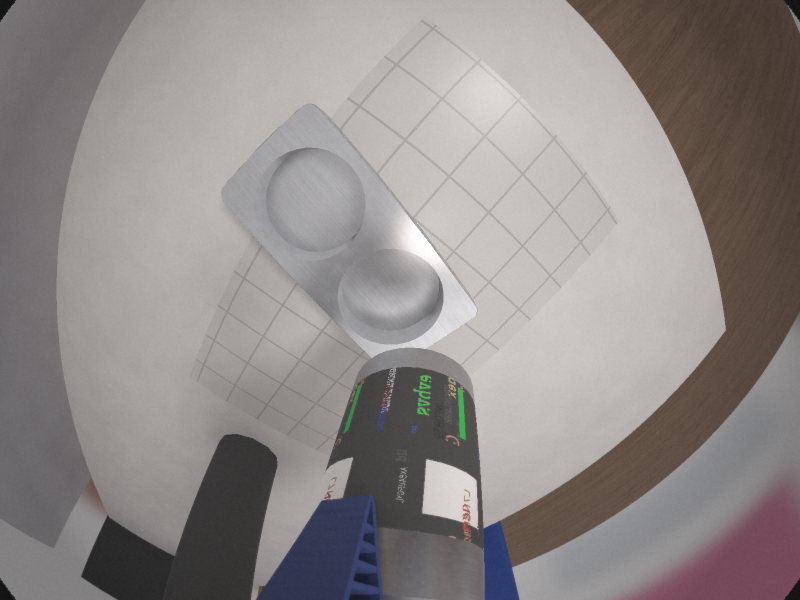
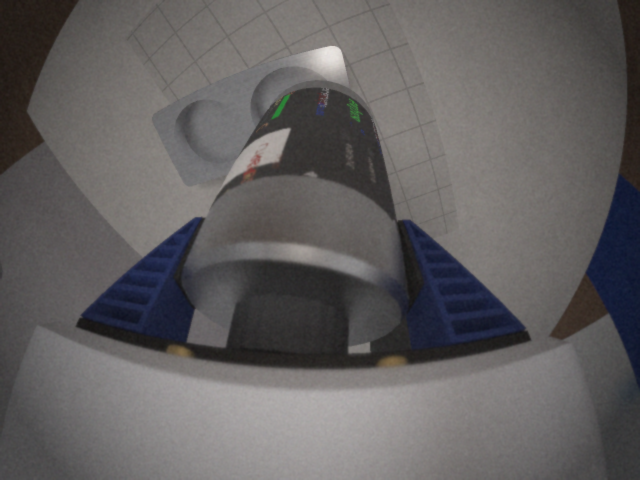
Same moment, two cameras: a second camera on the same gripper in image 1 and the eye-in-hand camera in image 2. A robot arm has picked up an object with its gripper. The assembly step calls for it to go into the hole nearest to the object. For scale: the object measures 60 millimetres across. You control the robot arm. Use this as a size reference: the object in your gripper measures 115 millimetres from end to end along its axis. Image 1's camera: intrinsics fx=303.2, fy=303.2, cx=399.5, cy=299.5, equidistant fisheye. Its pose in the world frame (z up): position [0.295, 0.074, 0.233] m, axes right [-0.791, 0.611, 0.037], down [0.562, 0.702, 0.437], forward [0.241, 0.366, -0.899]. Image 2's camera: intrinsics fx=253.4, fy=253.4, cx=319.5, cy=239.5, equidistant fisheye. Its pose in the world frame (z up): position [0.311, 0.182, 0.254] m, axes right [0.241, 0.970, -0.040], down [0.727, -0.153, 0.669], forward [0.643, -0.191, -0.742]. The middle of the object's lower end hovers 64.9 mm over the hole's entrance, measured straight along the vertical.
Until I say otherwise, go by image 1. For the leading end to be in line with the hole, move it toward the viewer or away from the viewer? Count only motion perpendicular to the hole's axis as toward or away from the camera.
Toward

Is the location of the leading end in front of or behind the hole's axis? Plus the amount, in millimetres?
21 mm behind
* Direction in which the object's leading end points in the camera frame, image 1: [0.11, -0.46, 0.88]
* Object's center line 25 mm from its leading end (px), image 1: (409, 430)

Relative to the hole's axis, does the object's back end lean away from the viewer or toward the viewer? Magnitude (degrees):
1° away
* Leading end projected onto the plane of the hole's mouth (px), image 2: (322, 107)
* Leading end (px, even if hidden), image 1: (413, 392)

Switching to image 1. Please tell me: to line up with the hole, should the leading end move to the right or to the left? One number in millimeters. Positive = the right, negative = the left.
-9

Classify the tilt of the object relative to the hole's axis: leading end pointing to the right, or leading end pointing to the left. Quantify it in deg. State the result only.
9° right

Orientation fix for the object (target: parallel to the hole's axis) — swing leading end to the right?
No
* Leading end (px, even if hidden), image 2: (319, 131)
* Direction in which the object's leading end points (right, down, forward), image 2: [0.07, -0.77, 0.63]
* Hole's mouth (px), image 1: (390, 300)
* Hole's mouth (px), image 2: (293, 109)
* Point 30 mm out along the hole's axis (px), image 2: (287, 118)
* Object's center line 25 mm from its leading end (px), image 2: (315, 154)
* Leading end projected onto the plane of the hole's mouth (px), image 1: (406, 326)

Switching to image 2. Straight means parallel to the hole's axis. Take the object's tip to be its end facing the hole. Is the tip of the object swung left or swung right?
It's swung right.
